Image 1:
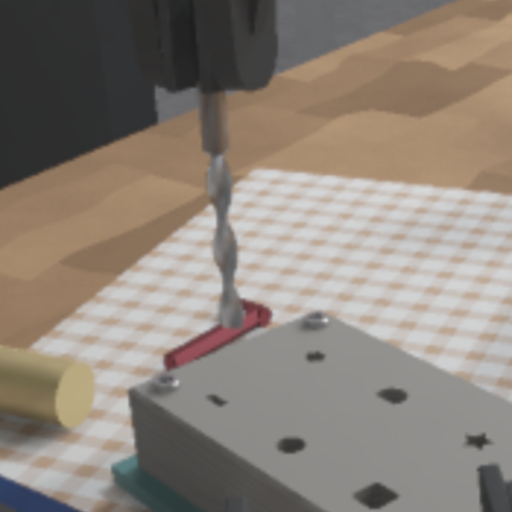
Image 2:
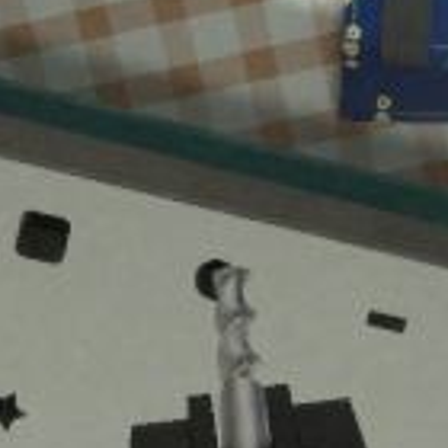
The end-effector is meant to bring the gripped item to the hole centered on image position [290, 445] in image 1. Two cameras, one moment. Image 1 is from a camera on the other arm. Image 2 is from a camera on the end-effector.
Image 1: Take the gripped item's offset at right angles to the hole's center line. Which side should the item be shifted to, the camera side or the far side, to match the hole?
The far side, 6 mm.
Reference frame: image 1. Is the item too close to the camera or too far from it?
Too close
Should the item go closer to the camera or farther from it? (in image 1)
Farther
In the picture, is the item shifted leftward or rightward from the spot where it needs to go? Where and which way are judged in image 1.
It's shifted leftward.
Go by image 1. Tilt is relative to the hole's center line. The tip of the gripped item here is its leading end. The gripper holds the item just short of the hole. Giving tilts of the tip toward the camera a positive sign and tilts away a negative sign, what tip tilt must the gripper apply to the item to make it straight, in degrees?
-4°
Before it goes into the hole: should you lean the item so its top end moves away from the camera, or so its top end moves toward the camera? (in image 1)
toward
